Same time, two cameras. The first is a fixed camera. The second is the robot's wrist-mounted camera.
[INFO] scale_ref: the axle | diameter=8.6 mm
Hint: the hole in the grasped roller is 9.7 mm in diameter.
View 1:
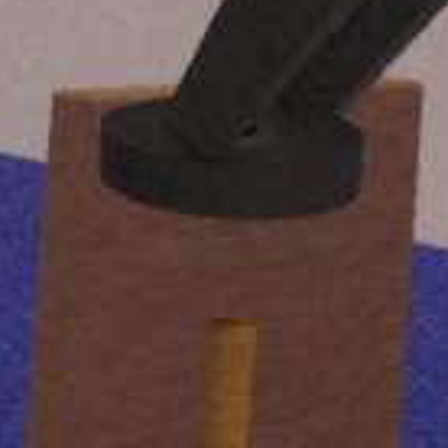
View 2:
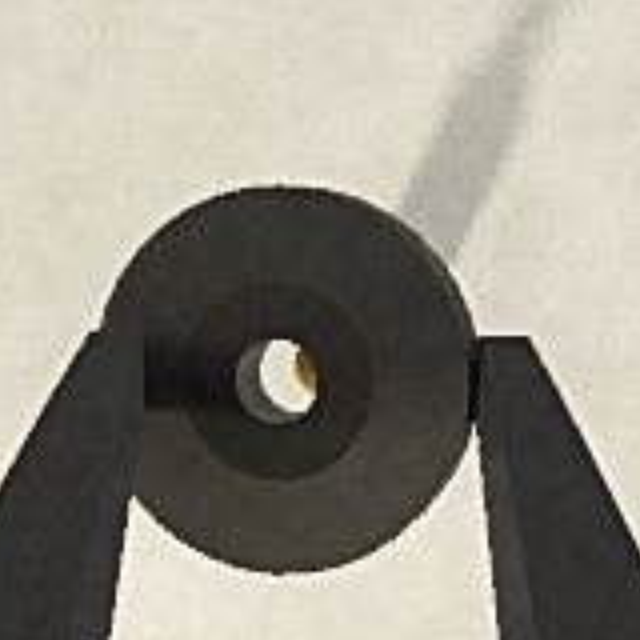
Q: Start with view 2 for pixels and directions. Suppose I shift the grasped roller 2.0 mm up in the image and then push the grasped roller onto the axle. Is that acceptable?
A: No. That move goes the wrong way. Tilt the grasped roller's tail end 8° right, pivoting on its leading end. Shift the grasped roller 2.0 mm down in the image. Then slide it straight on.
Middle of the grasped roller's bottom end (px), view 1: [229, 181]
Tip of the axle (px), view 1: [230, 322]
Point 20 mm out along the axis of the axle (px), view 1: [239, 203]
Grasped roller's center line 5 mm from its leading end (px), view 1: [230, 153]
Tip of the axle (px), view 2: [323, 366]
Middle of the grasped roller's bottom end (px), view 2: [298, 372]
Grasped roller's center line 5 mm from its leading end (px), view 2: [286, 377]
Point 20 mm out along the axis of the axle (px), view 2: [303, 385]
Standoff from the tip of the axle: 23.3 mm
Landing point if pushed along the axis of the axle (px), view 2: [323, 351]
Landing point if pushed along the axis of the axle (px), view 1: [219, 320]
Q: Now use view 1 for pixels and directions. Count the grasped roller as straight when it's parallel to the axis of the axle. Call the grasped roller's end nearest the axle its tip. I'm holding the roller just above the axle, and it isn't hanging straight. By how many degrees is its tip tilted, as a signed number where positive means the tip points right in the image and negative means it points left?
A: 3°
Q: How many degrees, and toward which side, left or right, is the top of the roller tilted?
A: 3 degrees, left
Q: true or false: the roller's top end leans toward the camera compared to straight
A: true
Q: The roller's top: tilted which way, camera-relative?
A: Toward the camera.
